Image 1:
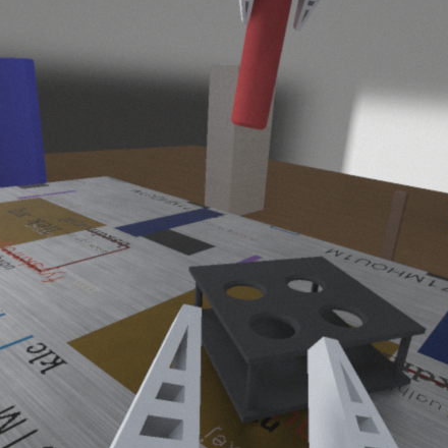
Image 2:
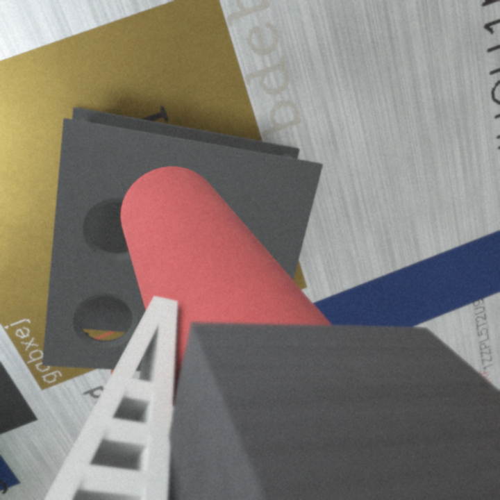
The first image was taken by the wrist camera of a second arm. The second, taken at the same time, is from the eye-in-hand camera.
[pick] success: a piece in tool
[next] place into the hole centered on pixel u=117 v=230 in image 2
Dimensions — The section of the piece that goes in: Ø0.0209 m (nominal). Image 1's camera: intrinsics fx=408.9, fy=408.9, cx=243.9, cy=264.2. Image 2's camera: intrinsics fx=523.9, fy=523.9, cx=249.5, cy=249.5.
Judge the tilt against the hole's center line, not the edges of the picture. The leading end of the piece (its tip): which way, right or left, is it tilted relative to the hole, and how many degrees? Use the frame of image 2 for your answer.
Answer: Left, 7°
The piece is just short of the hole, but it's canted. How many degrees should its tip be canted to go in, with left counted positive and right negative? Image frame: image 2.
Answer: -7°
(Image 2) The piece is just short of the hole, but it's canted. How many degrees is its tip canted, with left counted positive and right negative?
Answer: +7°
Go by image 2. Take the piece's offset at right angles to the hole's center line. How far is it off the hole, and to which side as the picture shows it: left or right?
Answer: 16.4 mm to the right
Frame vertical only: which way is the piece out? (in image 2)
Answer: Toward the top
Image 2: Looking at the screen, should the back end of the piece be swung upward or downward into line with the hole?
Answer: upward
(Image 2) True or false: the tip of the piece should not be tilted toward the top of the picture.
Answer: True
